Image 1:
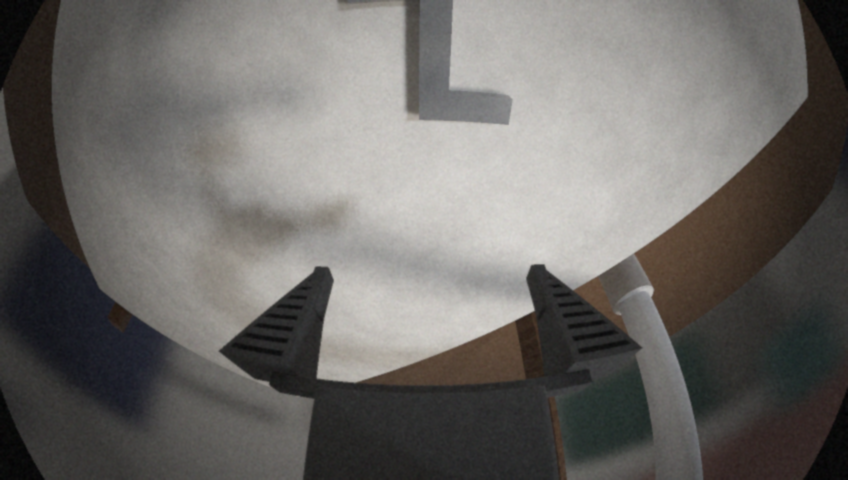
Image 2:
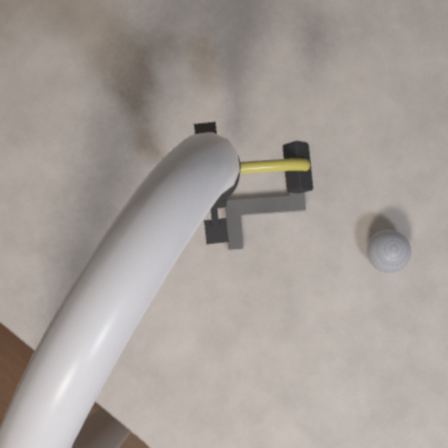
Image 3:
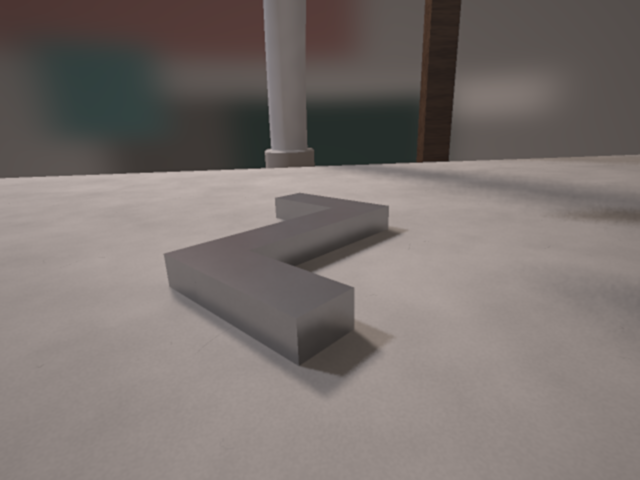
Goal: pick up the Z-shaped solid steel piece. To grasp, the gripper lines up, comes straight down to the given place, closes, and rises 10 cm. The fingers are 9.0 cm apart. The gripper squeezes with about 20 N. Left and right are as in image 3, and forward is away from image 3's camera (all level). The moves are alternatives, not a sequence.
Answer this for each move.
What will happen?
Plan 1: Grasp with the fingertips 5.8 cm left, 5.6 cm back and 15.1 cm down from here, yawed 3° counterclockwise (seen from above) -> It's held firmly, and lifts cleanly.
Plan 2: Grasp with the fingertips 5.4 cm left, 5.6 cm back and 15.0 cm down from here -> It's held firmly, and lifts cleanly.
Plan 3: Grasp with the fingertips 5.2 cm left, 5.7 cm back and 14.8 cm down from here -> It's held firmly, and lifts cleanly.
